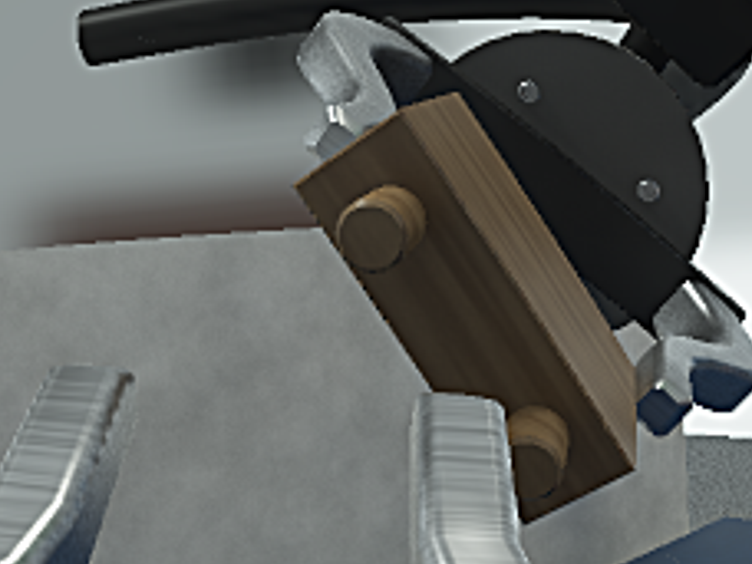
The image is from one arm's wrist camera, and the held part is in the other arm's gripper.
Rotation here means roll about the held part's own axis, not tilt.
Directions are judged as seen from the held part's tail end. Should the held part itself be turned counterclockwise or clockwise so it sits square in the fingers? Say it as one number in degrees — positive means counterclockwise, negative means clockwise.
-18
